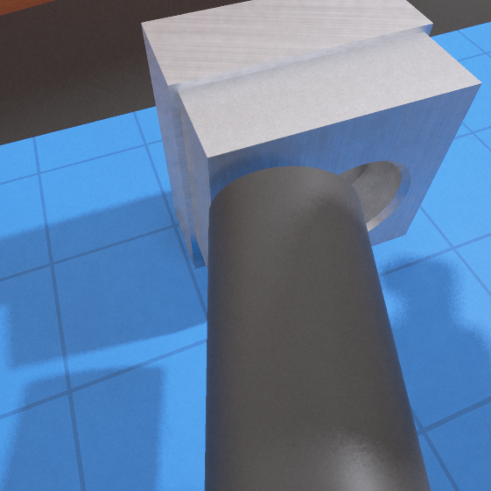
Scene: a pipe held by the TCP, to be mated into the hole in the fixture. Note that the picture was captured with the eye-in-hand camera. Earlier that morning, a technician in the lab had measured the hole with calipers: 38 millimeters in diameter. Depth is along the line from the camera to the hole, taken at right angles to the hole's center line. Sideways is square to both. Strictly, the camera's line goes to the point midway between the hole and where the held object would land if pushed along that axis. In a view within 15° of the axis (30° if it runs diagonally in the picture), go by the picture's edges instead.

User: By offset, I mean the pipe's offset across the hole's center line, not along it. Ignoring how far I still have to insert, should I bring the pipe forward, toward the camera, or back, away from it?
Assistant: I should bring it back.

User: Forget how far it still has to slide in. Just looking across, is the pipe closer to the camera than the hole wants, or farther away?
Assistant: closer

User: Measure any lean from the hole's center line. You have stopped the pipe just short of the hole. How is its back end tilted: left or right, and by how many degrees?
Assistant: Left, 17°

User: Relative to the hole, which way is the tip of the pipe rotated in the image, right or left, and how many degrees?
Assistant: Right, 17 degrees

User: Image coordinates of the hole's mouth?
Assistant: [349, 209]

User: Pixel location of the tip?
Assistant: [283, 215]

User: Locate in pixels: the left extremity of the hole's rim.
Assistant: [295, 240]

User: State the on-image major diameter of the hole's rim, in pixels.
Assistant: 126 px

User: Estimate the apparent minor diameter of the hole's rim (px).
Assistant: 58 px

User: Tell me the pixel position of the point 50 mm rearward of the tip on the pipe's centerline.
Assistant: [310, 458]

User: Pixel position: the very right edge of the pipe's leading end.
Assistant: [358, 194]

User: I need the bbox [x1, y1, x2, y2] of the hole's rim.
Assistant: [292, 165, 404, 247]

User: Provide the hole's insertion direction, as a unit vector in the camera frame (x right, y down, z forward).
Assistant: [-0.34, -0.72, 0.61]

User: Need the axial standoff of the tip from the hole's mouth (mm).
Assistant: 11 mm

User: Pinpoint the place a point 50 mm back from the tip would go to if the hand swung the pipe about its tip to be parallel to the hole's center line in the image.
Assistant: [402, 438]

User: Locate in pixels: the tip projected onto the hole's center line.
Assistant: [366, 237]
